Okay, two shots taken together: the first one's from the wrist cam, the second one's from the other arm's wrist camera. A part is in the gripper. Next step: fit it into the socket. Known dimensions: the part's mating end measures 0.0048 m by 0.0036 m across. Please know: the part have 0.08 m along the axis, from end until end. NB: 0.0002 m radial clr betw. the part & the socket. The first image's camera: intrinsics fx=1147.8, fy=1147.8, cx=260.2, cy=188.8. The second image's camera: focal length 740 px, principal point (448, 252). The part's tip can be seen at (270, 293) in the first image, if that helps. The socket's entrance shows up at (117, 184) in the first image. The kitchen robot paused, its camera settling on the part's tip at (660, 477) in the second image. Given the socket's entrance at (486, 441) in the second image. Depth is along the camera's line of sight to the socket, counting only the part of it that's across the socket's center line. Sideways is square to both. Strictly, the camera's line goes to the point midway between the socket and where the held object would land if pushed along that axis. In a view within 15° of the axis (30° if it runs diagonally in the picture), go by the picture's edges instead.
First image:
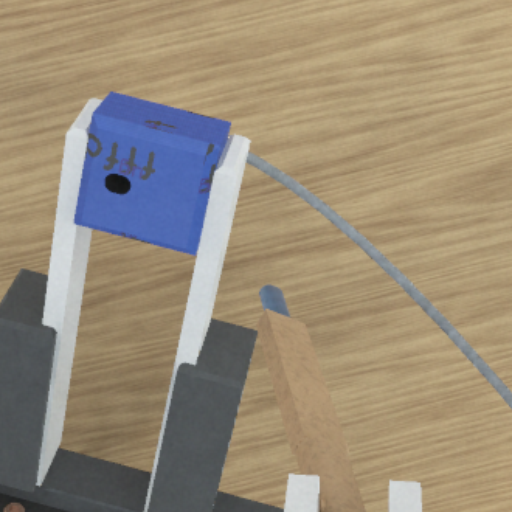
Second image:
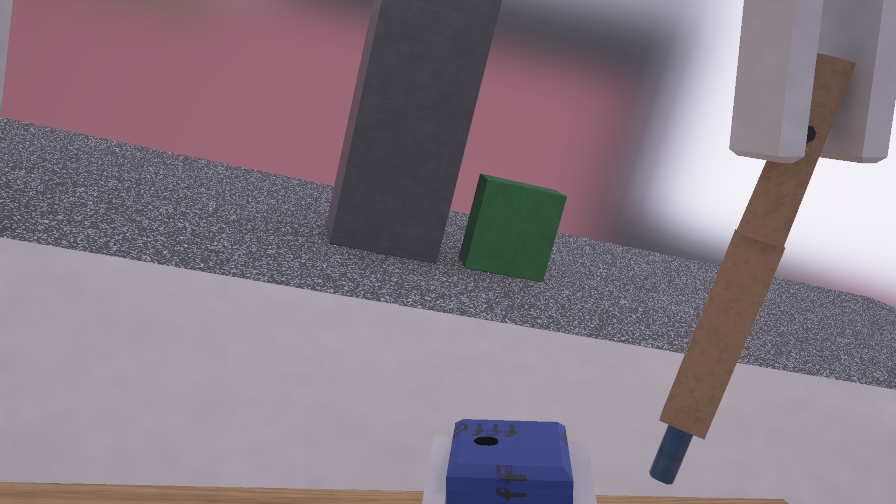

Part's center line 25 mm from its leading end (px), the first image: (293, 366)
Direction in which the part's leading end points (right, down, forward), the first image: [-0.15, -0.43, 0.89]
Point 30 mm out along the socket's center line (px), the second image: (486, 306)
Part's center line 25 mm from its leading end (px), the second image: (709, 360)
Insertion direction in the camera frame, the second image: [0.01, 0.97, 0.23]
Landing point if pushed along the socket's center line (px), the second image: (660, 481)
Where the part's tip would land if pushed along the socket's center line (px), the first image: (271, 291)
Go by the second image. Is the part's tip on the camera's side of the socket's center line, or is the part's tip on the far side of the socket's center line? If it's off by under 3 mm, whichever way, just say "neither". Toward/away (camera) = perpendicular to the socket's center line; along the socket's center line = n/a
Camera's side
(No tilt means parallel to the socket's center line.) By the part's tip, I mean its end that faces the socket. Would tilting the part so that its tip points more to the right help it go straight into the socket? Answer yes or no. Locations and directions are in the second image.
yes
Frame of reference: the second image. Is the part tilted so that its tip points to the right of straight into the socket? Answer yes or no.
no
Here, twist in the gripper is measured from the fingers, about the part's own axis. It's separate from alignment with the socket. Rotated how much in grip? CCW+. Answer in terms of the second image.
-29.1°
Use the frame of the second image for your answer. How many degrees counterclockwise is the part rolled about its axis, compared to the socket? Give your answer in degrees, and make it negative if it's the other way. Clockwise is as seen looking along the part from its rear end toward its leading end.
-16.2
